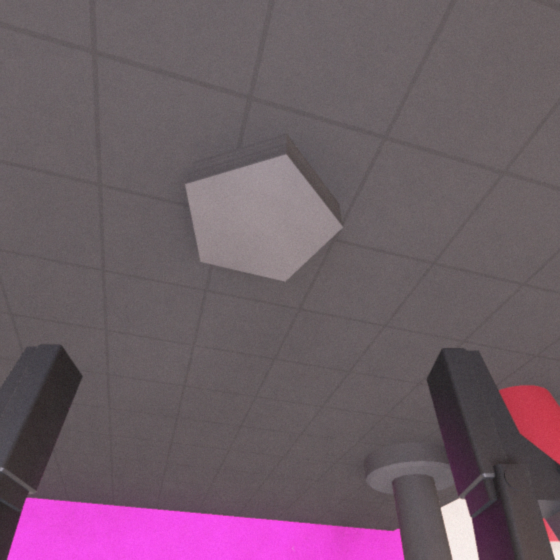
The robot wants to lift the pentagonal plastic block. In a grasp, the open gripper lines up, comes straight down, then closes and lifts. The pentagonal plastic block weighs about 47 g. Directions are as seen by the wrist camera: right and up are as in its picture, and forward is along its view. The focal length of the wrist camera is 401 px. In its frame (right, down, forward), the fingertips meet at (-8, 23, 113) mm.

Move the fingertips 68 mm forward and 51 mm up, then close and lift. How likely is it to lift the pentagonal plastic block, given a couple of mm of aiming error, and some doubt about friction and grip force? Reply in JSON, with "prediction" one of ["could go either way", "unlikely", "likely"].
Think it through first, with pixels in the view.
Open fingertips: (150, 218) and (374, 219)
Their height above the table: 8 mm
Way in: clear.
The fingers overlap it by 9 mm from their tips.
Width at the pads: 63 mm
Once gripped, the pads press on it head-on.
Weight: about 47 g
Center of mass: (261, 214), 3 mm horizontally from the middle of where it's gripped
The pads can hold that.
Answer: {"prediction": "likely"}

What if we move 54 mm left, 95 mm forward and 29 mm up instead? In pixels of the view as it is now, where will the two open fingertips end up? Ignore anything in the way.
(63, 267) and (258, 268)

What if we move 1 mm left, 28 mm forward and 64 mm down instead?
(112, 527) and (400, 532)
